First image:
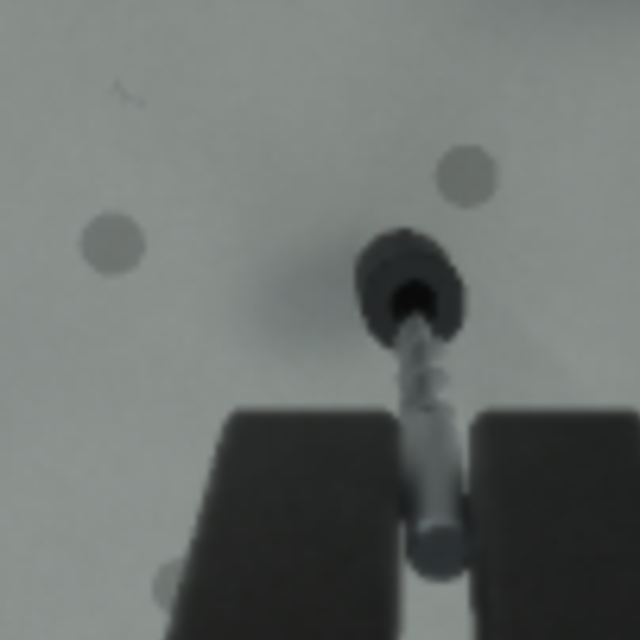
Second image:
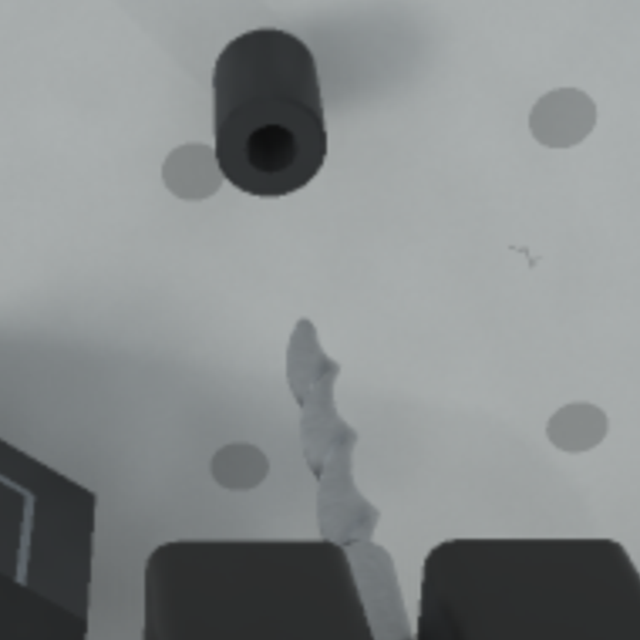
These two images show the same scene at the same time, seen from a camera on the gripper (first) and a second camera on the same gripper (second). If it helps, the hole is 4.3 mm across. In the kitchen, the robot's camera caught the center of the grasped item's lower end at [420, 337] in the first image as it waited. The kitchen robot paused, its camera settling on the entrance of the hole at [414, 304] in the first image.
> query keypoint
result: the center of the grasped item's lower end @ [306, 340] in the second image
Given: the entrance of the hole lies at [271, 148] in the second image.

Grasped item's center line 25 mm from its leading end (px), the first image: [428, 423]
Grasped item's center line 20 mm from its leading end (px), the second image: [341, 487]
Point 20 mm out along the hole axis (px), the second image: [281, 260]
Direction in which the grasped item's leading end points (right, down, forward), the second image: [0.05, -0.49, 0.87]
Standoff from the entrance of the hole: 28 mm
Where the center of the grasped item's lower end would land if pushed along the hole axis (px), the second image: [288, 171]
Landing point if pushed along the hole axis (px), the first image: [396, 281]
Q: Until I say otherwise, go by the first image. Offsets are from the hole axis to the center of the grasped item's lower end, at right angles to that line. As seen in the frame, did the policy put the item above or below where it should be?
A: Above
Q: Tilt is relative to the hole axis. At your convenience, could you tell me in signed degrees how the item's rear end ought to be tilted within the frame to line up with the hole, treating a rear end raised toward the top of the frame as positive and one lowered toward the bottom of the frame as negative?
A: +3°
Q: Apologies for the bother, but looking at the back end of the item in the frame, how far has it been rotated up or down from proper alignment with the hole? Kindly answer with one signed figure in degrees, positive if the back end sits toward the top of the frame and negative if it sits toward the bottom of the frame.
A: -3°
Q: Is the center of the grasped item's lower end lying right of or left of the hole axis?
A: Left
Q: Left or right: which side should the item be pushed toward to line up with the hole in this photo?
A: right
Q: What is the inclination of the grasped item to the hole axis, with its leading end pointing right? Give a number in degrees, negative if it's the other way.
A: 3
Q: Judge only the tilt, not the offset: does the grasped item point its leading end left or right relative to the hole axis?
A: Right
